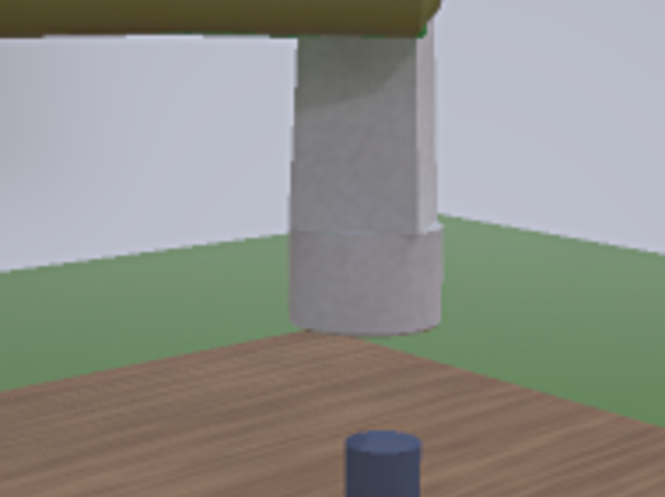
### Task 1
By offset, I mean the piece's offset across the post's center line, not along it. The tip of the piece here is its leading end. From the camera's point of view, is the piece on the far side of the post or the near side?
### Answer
The far side

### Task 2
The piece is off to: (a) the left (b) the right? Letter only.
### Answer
a
